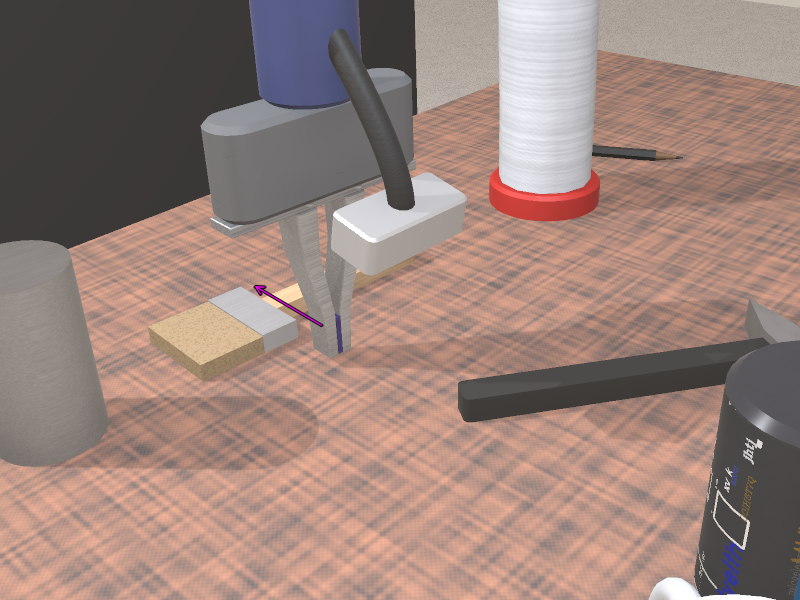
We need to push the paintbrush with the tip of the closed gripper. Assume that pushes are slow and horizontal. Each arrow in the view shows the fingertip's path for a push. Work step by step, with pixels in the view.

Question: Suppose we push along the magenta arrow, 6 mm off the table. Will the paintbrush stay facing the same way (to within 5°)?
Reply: Center of mass: (269, 311)
Path: (321, 325) to (255, 286)
Looking along the push, its line passes 13 mm right of the center of mass.
Pushing on the right turns it counterclockwise.
Answer: No
